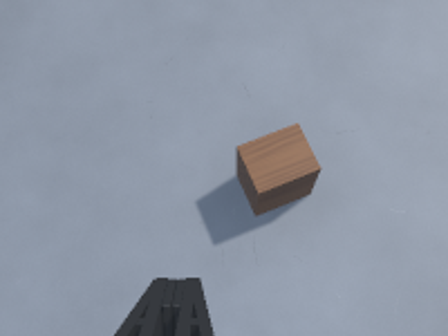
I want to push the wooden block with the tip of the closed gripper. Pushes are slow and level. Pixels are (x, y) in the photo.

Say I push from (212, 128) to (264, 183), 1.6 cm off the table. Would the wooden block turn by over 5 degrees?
Yes
